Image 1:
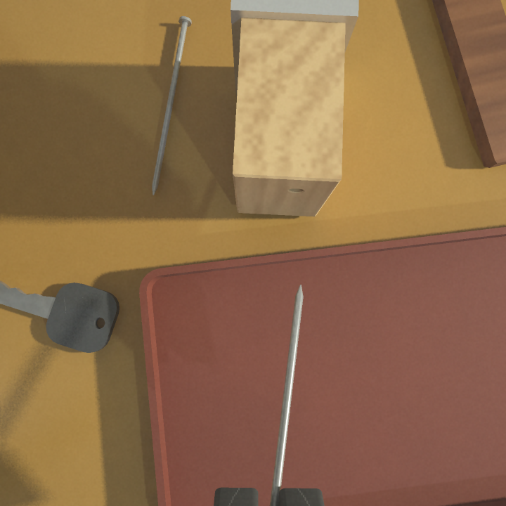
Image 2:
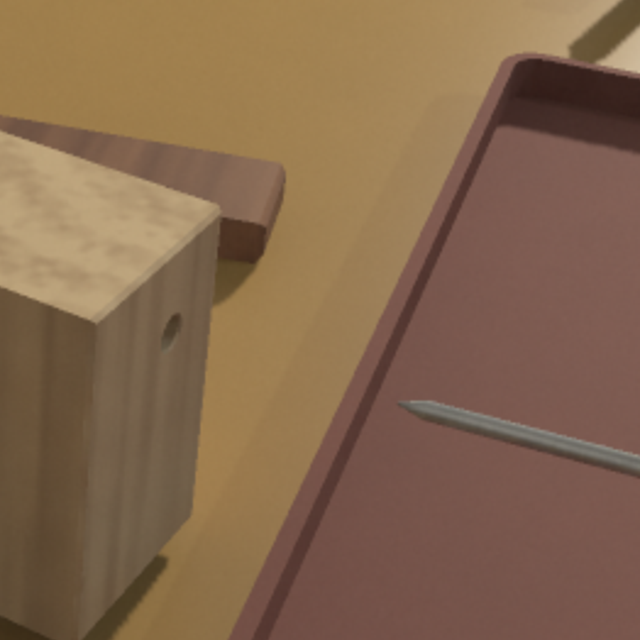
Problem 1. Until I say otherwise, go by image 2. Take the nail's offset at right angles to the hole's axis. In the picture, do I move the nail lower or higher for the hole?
Move it lower in the picture.
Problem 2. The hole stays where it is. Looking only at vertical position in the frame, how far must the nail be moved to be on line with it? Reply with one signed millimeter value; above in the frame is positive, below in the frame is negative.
-2 mm
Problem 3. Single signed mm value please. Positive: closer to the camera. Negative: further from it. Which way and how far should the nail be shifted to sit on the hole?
2
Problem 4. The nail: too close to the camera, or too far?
Too far
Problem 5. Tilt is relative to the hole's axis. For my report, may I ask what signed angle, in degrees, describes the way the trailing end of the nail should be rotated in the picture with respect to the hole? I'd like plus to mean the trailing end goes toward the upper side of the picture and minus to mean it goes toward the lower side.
-5.0°
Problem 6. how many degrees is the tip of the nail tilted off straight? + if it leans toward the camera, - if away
-11.2°
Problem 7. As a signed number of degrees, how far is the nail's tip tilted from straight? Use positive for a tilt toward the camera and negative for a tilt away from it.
-11.2°
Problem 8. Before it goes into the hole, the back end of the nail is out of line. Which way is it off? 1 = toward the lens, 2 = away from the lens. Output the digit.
1
